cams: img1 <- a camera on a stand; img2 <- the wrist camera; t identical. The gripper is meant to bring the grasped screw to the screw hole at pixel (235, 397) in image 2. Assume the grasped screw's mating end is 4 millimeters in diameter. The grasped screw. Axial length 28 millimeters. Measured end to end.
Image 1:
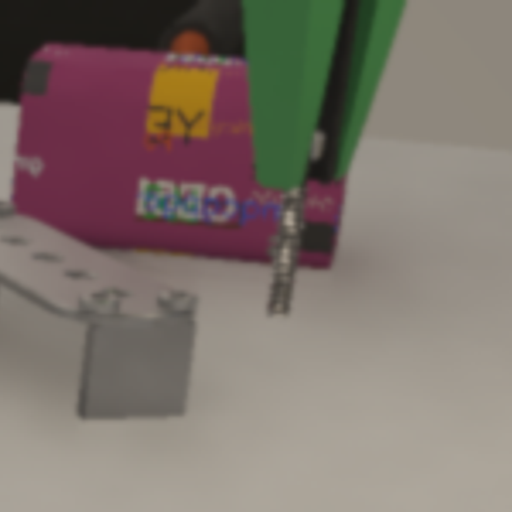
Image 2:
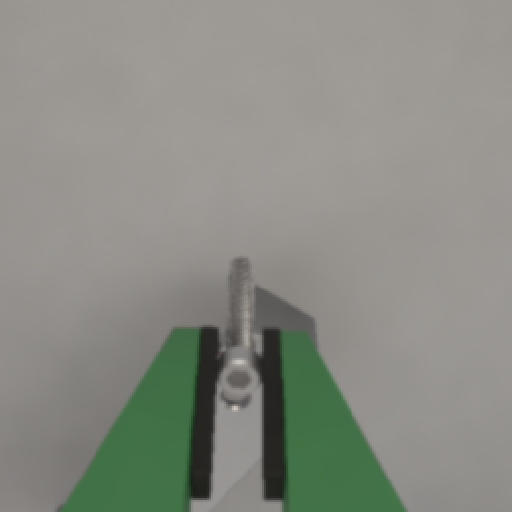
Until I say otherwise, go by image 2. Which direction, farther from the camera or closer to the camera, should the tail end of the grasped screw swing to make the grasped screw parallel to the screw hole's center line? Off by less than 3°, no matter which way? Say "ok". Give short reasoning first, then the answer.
If it were straight, the grasped screw would be seen about 32° from end-on
It's seen about 33° from end-on
Its tail end leans 33 - 32 = 1° farther from the camera, so its leading end points closer to the camera
So: ok

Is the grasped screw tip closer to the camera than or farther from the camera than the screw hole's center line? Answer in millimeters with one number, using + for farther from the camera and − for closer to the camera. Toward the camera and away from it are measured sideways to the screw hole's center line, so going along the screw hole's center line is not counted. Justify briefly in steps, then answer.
Image 2: leading end at (241, 266), screw hole at (235, 397)
Image 1: leading end at (277, 315), screw hole at (116, 293)
Let g be the gap along the axis, d the offset away from image 2's camera, and s the offset to the right in image 2
s ≈ 0.8 mm
In image 2 it looks -21.0 mm out along the axis: 0.65 g + 0.76 d = -21.0
In image 1 it looks -1.5 mm out along the axis: 0.98 g + 0.11 d - 0.19 s = -1.5
Solving: g = 1.9 mm, d = -29.3 mm
So: -29.3

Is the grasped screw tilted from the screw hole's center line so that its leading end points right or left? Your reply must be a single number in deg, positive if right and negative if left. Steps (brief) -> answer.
Leading end at (241, 266)
20 mm back along its center line: (240, 342)
If it were straight, that would be at (241, 341)
The difference has a component of 1.0 px left
At about 7.01 px/mm, that's 1.0 / 7.01 = 0.1 mm
Its tail end leans asin(0.1 / 20) = 0° that way
So: 0

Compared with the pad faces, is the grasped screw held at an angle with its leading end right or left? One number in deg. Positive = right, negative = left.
0

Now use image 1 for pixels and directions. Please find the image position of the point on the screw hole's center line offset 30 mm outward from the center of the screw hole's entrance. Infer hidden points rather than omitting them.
(139, 105)

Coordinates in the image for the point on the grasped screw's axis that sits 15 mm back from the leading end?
(290, 219)

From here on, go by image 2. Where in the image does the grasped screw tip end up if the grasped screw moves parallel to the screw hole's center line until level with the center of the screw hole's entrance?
(241, 260)

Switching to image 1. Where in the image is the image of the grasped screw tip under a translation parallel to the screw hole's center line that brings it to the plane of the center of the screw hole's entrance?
(275, 327)

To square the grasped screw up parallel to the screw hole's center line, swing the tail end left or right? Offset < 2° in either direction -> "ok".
ok

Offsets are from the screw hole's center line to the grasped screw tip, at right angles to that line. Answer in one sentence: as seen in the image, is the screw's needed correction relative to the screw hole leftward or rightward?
Its needed correction is leftward.

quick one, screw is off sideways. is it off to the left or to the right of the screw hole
to the right
